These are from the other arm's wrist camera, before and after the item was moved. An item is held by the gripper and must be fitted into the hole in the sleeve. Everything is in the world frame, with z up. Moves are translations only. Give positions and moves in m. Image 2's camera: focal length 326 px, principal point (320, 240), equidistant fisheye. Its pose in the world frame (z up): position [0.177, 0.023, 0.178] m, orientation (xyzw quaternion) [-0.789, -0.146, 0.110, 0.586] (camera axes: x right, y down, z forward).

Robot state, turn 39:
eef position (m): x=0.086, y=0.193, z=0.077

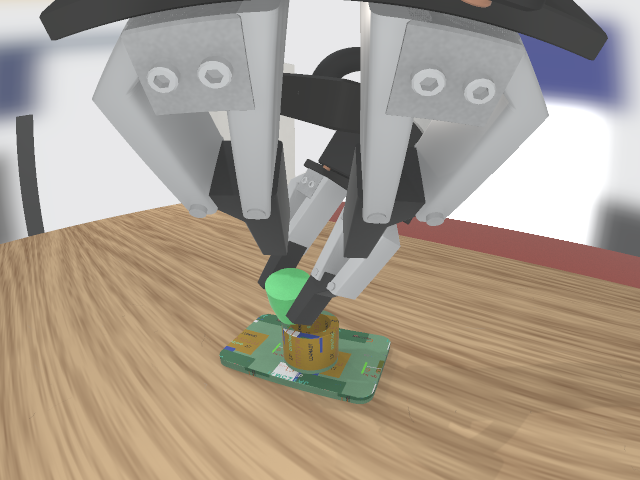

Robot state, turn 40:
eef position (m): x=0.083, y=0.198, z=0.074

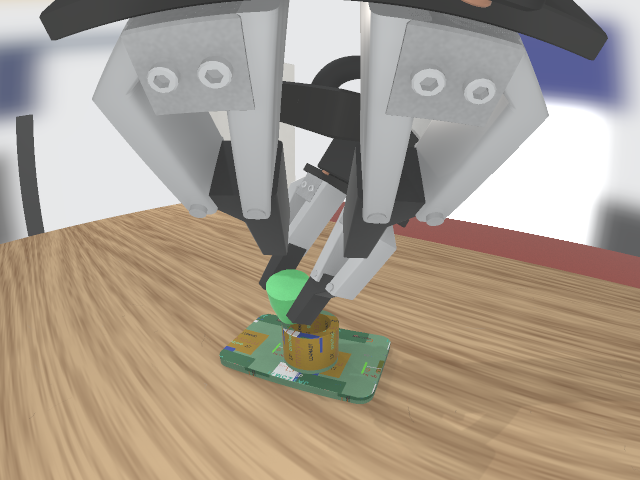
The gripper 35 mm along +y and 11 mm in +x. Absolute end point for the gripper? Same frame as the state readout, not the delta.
x=0.094, y=0.233, z=0.074

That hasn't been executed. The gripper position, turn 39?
x=0.086, y=0.193, z=0.077

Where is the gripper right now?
x=0.083, y=0.198, z=0.074
